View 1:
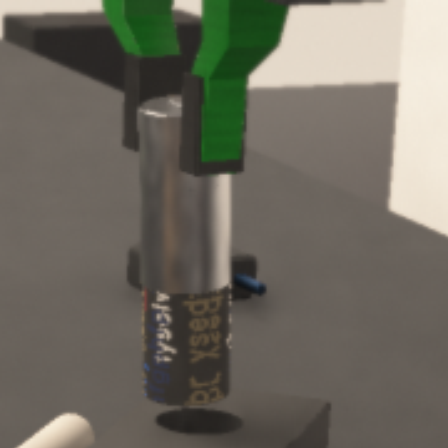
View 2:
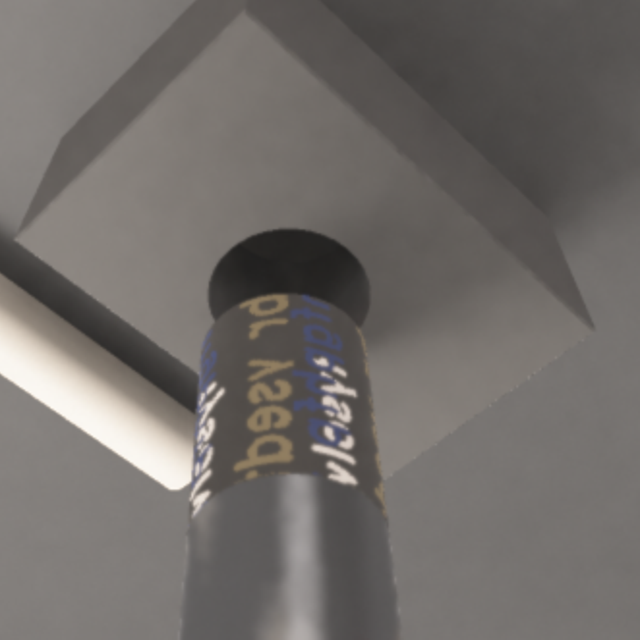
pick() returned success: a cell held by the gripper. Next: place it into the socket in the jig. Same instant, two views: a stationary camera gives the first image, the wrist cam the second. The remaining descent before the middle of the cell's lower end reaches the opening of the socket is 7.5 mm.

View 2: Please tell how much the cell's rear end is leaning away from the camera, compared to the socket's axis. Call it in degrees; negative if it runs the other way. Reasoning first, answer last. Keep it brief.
If it were straight, the cell would be seen about 39° from end-on
It's seen about 43° from end-on
Its rear end leans 43 - 39 = 4° away from the camera, so its leading end points toward the camera
So: 4
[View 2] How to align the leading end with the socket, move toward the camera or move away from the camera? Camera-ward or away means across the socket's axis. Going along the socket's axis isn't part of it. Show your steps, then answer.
View 2: leading end at [283, 355], socket at [289, 297]
View 1: leading end at [186, 392], socket at [199, 421]
Let g be the gap along the axis, d the offset away from view 2's camera, and s the offset to the right in view 2
s ≈ -0.6 mm
In view 2 it looks 7.3 mm out along the axis: 0.58 g + 0.81 d = 7.3
In view 1 it looks 6.9 mm out along the axis: 0.95 g - 0.14 d - 0.26 s = 6.9
Solving: g = 7.6 mm, d = 3.6 mm
So: toward
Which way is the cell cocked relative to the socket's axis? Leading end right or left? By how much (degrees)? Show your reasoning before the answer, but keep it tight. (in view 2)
Leading end at [283, 355]
30 mm back along its center line: [288, 559]
If it were straight, that would be at [280, 545]
The difference has a component of 8.7 px right
At about 9.87 px/mm, that's 8.7 / 9.87 = 0.9 mm
Its rear end leans asin(0.9 / 30) = 2° that way, so its leading end points left
So: 2° left
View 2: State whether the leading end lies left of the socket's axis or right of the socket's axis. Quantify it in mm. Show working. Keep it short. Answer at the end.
Leading end at [283, 355], socket at [289, 297]
Gap along the axis ≈ 7.5 mm
Pushed straight in, it lands at [284, 319]
Its miss has a component of 4.4 px left
Scale that way ≈ 7.51 px/mm
Offset = 4.4 / 7.51 = 0.6 mm
So: 0.6 mm left
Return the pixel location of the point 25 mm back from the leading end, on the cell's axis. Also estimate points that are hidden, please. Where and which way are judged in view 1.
[185, 293]
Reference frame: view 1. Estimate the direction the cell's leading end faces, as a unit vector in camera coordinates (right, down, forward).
[0.04, 0.91, 0.42]
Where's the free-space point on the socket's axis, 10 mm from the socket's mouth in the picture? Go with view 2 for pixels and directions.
[288, 345]
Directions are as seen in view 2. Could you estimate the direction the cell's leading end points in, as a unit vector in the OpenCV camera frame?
[-0.03, -0.54, 0.84]
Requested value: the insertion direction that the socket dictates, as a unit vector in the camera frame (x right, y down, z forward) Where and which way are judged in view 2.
[0.00, -0.48, 0.88]
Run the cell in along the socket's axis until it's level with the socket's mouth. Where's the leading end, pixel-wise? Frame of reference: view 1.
[185, 422]
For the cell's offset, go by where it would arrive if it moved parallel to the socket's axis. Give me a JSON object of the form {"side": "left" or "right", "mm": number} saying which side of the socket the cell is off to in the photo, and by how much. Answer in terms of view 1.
{"side": "left", "mm": 3.5}
